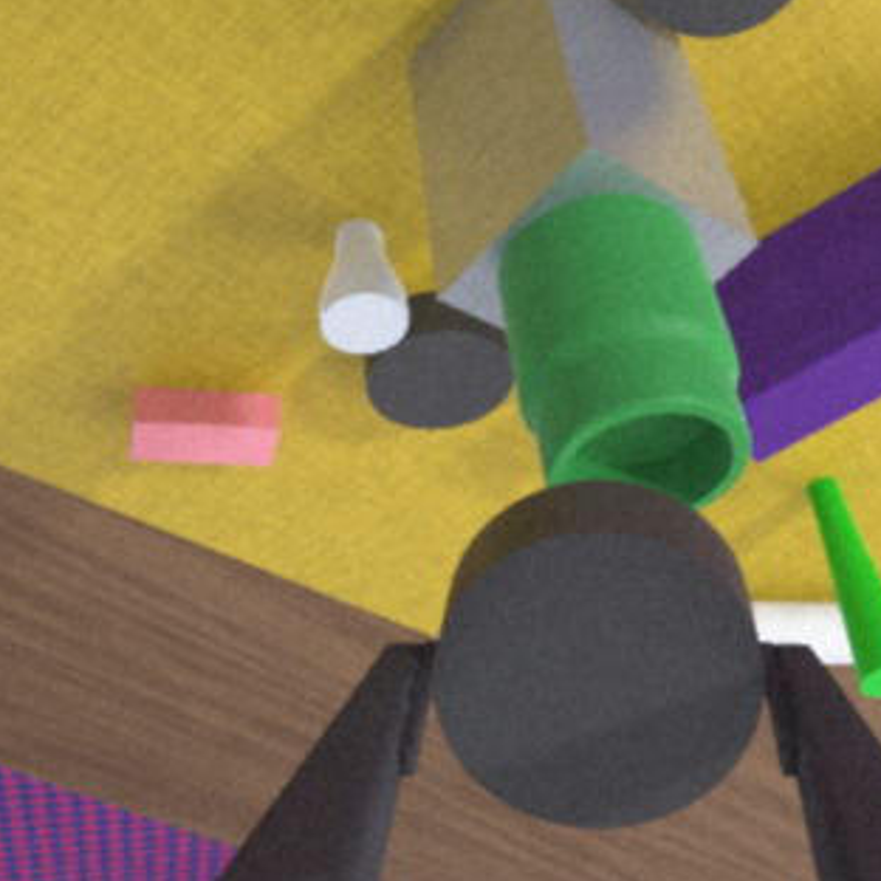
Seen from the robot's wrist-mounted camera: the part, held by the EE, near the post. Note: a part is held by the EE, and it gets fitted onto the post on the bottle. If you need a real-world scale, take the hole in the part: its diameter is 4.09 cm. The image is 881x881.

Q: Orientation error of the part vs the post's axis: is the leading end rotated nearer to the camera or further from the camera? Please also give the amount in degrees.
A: 31 degrees further

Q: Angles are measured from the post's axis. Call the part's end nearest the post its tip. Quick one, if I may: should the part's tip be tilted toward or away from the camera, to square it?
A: Toward

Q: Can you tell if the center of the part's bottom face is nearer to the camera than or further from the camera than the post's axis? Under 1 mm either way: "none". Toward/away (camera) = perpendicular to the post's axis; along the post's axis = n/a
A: nearer

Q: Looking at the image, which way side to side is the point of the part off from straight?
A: Right
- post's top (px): (649, 469)
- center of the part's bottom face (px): (598, 619)
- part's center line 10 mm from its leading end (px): (598, 656)
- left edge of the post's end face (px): (550, 492)
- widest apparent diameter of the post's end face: 203 px
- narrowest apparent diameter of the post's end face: 120 px
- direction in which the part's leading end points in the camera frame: [0.00, -0.25, 0.97]
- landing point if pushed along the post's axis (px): (556, 408)
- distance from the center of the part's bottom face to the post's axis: 27.0 mm
